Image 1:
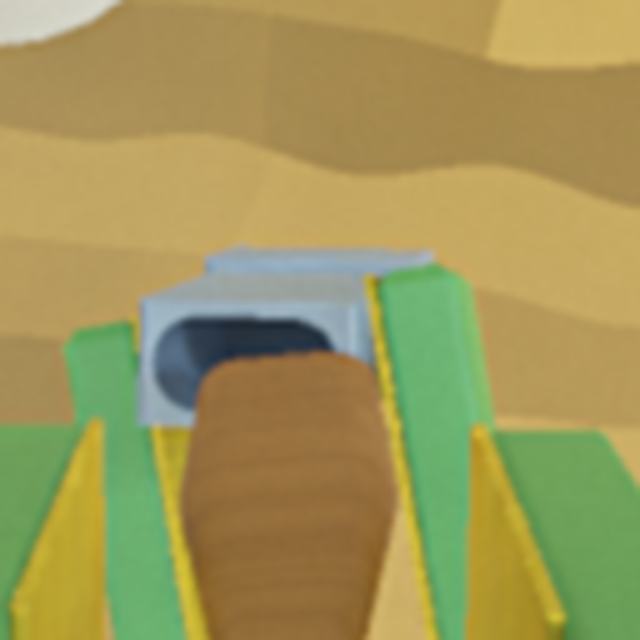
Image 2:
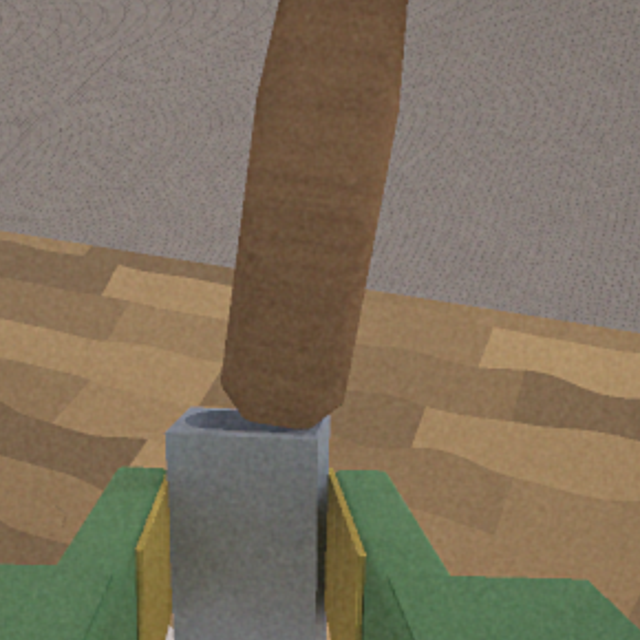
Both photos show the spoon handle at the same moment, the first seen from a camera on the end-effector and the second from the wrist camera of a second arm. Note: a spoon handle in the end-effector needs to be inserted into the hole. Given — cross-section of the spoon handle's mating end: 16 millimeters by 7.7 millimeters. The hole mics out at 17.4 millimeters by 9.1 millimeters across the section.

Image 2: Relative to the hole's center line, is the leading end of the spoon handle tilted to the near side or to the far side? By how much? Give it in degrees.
Far side, 6.3°
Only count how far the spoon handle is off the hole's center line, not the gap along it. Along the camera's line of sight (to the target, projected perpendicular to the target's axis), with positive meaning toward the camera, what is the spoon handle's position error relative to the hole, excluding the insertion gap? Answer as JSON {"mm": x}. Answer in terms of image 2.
{"mm": 2.7}
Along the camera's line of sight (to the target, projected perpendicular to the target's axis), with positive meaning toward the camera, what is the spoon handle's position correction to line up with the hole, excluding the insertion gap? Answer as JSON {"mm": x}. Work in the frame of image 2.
{"mm": -2.7}
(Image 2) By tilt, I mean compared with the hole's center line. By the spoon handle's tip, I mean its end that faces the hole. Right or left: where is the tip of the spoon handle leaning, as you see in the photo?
left
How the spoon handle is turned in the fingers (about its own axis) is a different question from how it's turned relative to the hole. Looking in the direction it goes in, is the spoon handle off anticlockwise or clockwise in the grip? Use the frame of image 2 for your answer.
anticlockwise
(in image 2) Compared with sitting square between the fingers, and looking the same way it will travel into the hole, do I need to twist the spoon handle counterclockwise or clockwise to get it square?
clockwise
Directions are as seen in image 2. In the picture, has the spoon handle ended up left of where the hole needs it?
No
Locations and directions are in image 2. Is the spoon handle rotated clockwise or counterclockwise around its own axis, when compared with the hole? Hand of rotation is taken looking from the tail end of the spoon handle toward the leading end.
Counterclockwise
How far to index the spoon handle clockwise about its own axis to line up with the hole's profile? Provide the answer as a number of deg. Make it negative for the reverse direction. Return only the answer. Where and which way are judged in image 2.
+6.0
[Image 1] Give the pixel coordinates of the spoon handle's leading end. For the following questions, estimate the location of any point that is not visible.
(288, 388)
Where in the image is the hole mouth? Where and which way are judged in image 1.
(244, 365)
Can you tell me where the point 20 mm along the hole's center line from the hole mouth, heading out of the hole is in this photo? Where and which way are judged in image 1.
(199, 393)
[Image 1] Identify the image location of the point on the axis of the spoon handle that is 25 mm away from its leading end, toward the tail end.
(288, 454)
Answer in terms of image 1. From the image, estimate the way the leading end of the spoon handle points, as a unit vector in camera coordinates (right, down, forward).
[0.09, -0.21, 0.97]
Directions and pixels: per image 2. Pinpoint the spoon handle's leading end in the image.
(277, 419)
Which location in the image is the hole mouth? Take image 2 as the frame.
(248, 420)
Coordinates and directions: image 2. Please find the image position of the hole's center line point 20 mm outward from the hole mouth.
(246, 270)
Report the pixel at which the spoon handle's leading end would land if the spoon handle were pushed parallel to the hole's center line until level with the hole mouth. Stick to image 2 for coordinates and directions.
(277, 426)
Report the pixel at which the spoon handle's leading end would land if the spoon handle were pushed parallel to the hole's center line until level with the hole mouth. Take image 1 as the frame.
(289, 387)
